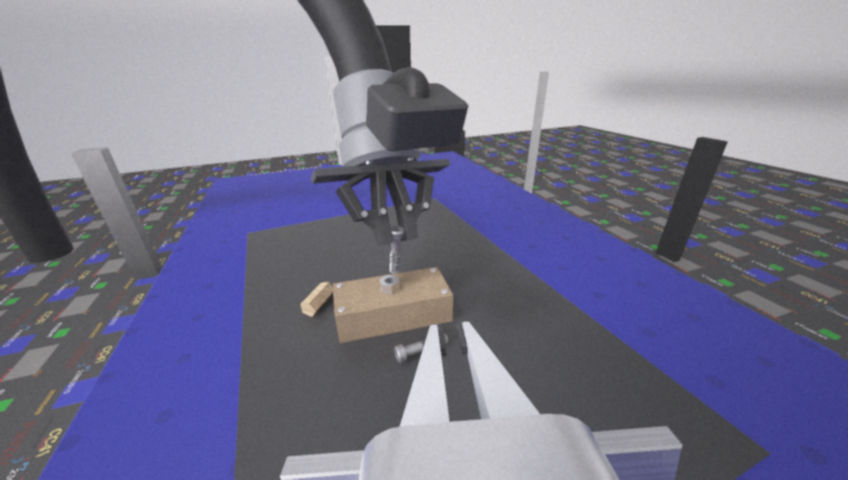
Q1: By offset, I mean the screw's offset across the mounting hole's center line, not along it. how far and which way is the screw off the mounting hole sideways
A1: 4.6 mm right
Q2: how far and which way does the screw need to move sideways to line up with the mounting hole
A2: 4.6 mm left
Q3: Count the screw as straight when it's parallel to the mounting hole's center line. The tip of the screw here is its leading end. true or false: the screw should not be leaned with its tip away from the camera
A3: true
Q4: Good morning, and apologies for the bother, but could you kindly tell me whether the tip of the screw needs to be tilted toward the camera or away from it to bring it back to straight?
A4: Toward
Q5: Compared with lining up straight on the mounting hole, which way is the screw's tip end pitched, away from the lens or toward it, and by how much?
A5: Away from the lens, 3.2°
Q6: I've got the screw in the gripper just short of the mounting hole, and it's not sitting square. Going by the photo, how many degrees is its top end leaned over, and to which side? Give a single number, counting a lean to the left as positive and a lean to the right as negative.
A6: -5.9°
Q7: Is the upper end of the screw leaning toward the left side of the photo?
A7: No
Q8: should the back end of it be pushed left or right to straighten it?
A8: left
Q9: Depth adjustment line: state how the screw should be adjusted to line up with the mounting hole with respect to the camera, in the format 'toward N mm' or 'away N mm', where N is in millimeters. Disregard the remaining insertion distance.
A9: toward 8.8 mm
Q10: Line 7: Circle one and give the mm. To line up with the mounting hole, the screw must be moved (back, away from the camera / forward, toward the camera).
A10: Forward, toward the camera, 8.8 mm
